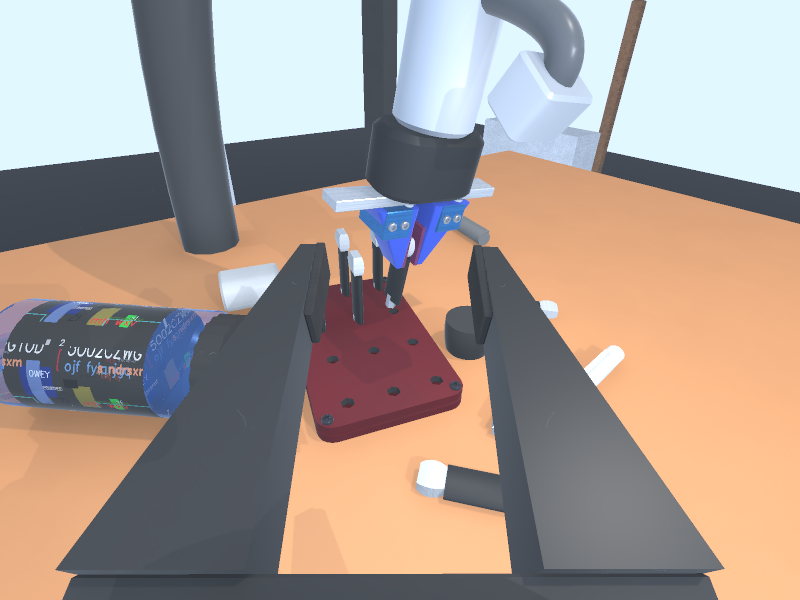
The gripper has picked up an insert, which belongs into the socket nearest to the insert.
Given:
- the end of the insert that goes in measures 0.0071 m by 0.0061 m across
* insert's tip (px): (390, 305)
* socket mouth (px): (393, 311)
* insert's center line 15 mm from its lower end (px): (394, 287)
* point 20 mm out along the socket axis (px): (393, 286)
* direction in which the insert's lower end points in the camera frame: [-0.19, 0.79, 0.58]
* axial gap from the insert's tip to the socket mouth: 6.8 mm
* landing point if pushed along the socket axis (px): (390, 313)
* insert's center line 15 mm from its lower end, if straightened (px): (390, 286)

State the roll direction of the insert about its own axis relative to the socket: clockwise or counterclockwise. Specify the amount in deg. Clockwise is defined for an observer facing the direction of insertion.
Hard to tell from this view: somewhere between 6 degrees clockwise and 35 degrees counterclockwise. A closer look or another angle would help.

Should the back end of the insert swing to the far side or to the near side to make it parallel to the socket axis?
far side

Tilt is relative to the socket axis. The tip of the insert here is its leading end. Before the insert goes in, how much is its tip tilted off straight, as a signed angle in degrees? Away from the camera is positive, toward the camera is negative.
+4°

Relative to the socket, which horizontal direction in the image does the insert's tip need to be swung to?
Right
